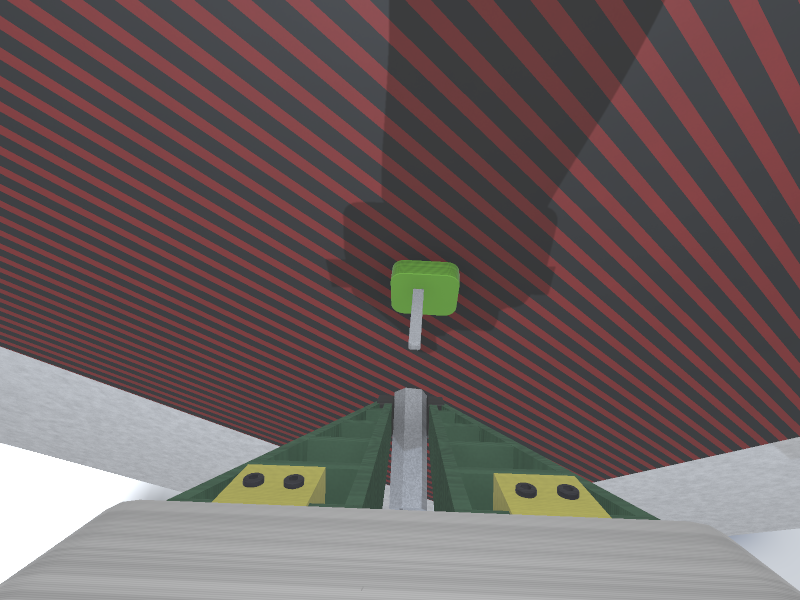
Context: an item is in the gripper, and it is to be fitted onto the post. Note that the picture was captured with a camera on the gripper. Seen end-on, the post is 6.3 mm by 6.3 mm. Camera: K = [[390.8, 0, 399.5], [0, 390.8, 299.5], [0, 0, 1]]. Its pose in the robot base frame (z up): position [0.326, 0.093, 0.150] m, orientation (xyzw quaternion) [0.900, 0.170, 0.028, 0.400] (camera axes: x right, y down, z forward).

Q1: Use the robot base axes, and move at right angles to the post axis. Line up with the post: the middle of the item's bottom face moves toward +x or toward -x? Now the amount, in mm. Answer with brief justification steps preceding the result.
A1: Move to the right ≈ 0.0 mm, along [0.95, 0.31, 0.00]
Move away from the viewer ≈ 1.4 mm, along [0.31, -0.95, 0.00]
x: 0.0 × 0.95 + 1.4 × 0.31 = 0.4 mm
=> 0.4 mm +x
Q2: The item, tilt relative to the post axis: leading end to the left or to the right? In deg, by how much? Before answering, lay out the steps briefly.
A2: Leading end at [410, 393]
30 mm back along its center line: [409, 459]
If it were straight, that would be at [406, 456]
The difference has a component of 3.5 px to the right
At about 2.33 px/mm, that's 3.5 / 2.33 = 1.5 mm
Its tail end leans asin(1.5 / 30) = 3° that way, so its leading end points to the left
=> 3 degrees left
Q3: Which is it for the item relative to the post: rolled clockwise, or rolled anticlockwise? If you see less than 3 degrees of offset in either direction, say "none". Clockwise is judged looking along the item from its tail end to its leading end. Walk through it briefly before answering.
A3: Across its leading end, its midline runs from [397, 394] to [424, 392]
Matched to the post, that would run from [396, 393] to [425, 394]
So it's rolled about 18° anticlockwise
=> anticlockwise
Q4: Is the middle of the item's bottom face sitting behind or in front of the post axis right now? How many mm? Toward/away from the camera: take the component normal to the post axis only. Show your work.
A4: Leading end at [410, 393], post at [414, 347]
Gap along the axis ≈ 28.0 mm
Pushed straight on, it lands at [414, 346]
Its miss has a component of 1.5 px toward the viewer
Scale that way ≈ 1.12 px/mm
Offset = 1.5 / 1.12 = 1.3 mm
=> 1.3 mm in front
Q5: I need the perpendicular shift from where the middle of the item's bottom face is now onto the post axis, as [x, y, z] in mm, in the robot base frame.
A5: [0.4, -1.3, 0.0]
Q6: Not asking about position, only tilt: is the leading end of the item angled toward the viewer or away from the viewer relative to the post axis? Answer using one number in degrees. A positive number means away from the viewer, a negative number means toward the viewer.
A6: -8
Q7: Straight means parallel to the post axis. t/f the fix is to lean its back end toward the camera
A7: true
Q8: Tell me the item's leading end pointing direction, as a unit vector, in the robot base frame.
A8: [-0.09, 0.12, -0.99]
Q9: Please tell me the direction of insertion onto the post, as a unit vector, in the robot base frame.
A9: [0.00, 0.00, -1.00]
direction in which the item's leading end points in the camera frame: [0.04, -0.82, 0.57]
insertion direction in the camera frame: [0.09, -0.73, 0.68]
